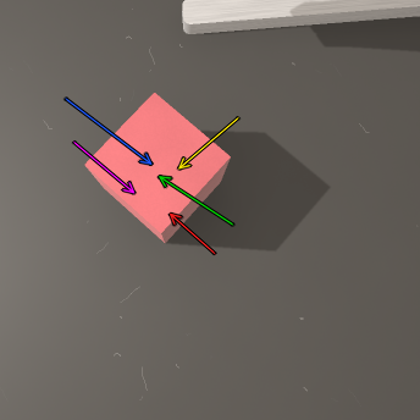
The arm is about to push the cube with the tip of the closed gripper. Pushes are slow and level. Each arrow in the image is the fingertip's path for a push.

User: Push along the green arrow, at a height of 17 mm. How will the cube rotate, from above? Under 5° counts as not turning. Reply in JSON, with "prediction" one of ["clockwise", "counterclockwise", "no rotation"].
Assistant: {"prediction": "no rotation"}

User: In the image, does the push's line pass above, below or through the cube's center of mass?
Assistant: Through it

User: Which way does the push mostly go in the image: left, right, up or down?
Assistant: left

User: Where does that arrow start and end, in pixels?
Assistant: From (232, 224) to (159, 176)
